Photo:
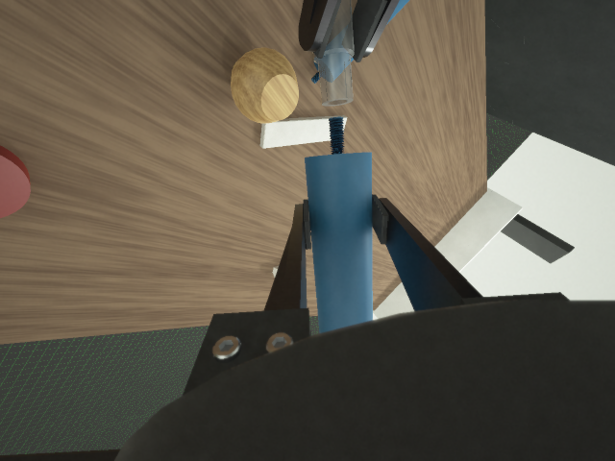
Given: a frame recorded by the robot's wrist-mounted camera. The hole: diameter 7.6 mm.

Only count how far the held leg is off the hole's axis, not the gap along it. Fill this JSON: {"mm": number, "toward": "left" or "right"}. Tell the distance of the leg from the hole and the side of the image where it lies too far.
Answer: {"mm": 1, "toward": "left"}
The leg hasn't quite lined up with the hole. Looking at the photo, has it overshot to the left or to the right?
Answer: It has overshot to the left.
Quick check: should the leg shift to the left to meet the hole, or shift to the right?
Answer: It should shift to the right.
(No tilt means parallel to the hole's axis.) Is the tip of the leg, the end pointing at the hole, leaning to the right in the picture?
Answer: Yes
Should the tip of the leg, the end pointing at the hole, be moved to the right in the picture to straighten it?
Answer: No
